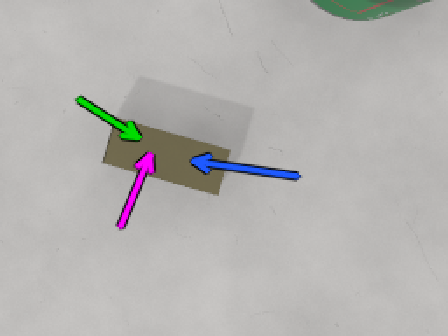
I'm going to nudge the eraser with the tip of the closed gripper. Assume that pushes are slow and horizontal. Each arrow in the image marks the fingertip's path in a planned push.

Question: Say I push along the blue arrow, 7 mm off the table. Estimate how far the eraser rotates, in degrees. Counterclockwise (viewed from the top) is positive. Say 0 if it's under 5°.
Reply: 0

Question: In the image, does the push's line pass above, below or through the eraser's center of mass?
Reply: Through it

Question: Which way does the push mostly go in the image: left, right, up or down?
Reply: left

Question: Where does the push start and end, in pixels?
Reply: From (297, 176) to (194, 161)
